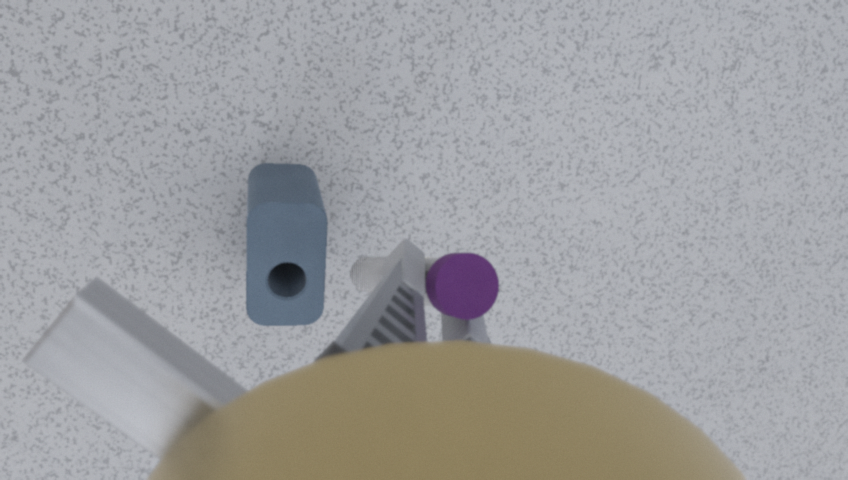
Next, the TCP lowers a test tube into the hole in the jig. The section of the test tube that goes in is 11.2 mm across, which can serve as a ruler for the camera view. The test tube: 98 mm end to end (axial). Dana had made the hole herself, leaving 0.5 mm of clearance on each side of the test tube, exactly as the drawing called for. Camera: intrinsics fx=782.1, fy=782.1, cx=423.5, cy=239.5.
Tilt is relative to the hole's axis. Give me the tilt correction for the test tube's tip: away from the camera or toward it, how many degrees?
Toward the camera, 20°

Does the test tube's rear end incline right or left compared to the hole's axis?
Right

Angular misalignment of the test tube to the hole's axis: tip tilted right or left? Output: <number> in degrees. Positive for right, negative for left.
-8

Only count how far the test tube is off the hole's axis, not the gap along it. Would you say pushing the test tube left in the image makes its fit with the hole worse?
No

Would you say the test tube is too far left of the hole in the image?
No

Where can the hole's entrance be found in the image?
[287, 280]

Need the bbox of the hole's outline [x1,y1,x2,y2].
[267, 263, 306, 298]

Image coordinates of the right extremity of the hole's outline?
[306, 276]

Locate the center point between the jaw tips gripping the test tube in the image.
[432, 282]

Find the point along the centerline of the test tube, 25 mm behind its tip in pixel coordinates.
[384, 276]

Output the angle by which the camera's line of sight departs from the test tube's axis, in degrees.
12

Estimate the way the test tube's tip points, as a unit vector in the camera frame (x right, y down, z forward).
[-0.28, 0.02, 0.96]

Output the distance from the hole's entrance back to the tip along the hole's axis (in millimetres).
2.0

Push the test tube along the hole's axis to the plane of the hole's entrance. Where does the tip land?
[365, 271]

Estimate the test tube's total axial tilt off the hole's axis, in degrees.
22
